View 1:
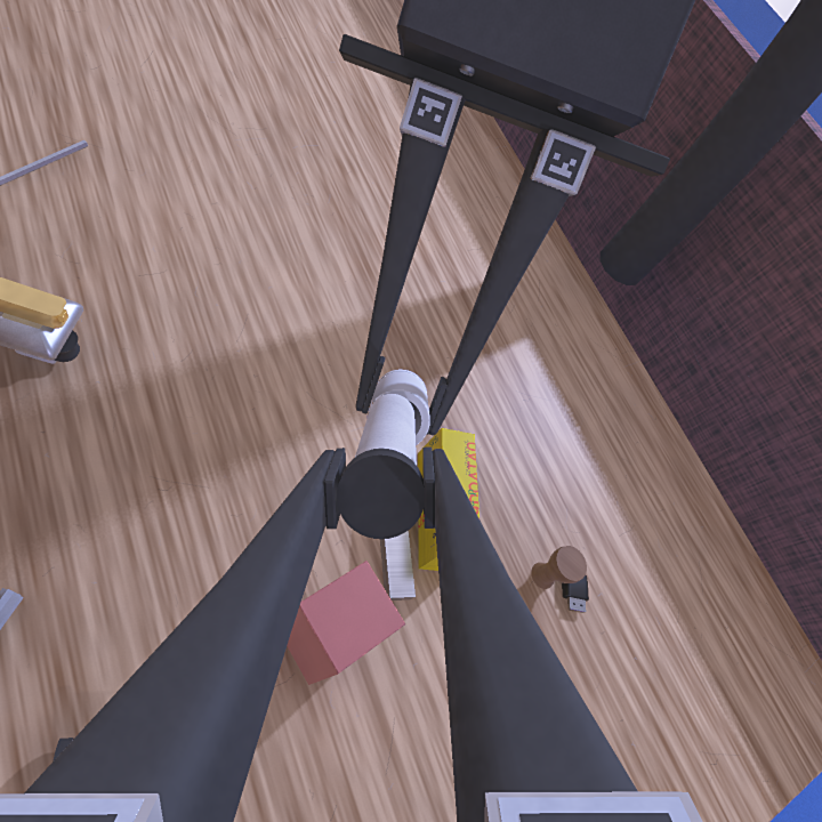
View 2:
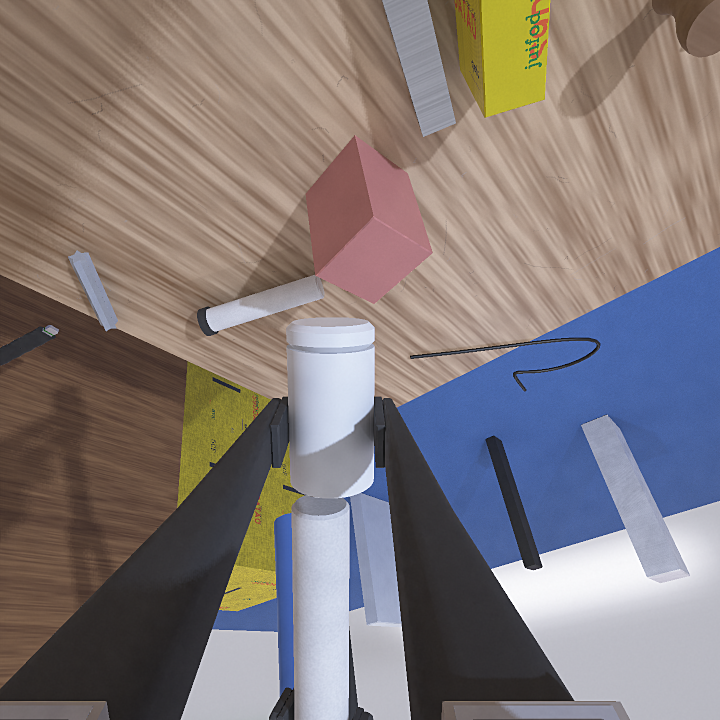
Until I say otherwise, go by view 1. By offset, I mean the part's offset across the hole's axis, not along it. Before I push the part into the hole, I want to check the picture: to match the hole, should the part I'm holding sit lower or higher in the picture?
lower
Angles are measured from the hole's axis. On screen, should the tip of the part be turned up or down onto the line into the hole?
up
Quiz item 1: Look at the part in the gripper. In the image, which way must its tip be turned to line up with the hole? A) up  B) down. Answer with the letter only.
A
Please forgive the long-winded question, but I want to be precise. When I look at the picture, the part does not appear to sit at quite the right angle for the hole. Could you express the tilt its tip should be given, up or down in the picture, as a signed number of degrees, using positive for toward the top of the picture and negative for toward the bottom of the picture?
+2°
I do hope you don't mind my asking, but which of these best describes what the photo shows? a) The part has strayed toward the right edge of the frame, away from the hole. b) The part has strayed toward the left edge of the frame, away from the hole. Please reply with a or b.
b
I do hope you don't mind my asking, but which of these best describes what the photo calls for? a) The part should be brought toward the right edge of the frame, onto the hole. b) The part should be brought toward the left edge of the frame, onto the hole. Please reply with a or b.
a
